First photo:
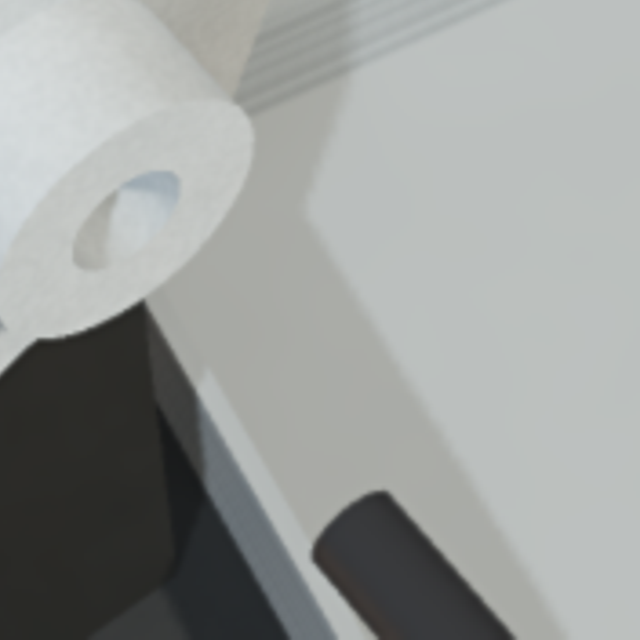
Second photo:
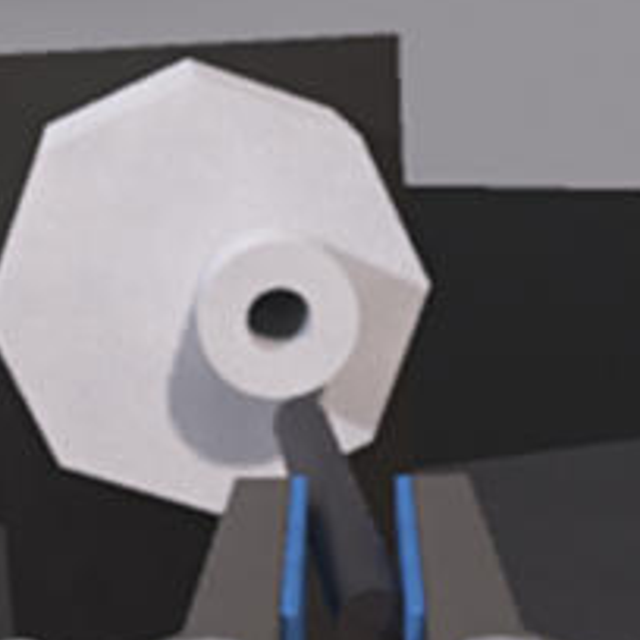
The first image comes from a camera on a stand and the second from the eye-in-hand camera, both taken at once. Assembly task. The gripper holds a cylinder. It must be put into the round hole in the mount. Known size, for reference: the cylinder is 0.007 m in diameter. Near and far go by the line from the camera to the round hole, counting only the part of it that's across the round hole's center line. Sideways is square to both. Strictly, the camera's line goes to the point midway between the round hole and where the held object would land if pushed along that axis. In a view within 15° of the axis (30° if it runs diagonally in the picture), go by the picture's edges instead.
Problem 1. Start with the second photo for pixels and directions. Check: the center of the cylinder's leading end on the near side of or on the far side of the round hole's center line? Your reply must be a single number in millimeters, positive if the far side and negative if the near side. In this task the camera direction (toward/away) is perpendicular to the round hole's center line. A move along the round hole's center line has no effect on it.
6.8
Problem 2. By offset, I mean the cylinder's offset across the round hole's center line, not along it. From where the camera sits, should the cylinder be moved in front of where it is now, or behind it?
in front
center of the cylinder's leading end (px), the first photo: [351, 527]
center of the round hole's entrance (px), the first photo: [126, 220]
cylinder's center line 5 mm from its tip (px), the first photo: [397, 581]
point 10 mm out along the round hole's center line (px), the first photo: [212, 319]
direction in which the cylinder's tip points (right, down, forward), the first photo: [-0.59, -0.60, 0.54]
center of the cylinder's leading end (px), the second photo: [300, 423]
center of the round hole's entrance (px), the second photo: [279, 320]
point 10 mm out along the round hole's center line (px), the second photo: [286, 338]
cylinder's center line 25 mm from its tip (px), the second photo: [325, 490]
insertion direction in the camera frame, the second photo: [-0.12, -0.16, 0.98]
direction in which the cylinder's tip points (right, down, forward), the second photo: [-0.12, -0.16, 0.98]
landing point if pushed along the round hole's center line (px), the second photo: [281, 369]
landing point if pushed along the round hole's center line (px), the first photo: [132, 273]
